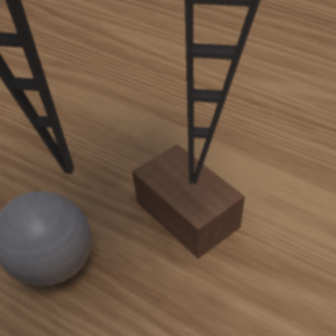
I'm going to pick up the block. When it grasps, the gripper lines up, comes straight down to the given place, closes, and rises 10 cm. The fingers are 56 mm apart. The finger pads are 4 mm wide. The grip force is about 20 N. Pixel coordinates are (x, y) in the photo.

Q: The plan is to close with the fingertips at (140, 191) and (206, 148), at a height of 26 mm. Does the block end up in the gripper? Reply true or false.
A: true
